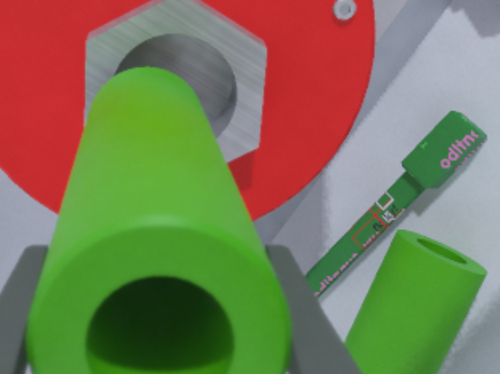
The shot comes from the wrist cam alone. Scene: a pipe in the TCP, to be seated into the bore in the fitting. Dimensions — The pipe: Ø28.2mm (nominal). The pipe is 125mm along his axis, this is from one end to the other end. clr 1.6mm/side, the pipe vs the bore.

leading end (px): (146, 124)
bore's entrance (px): (174, 95)
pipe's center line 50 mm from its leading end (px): (149, 174)
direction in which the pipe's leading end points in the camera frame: [-0.02, -0.20, 0.98]
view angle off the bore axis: 17°
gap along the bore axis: 7.3 mm
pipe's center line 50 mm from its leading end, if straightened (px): (143, 208)
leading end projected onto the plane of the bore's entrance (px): (146, 115)

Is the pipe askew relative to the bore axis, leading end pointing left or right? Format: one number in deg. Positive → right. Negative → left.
-1

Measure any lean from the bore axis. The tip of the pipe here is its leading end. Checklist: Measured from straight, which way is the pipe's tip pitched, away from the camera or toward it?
The tip is pitched 8° away from the camera.

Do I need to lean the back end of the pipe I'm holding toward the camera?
No.

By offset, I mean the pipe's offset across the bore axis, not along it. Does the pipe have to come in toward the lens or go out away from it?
in

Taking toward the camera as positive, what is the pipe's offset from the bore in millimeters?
-5.1 mm
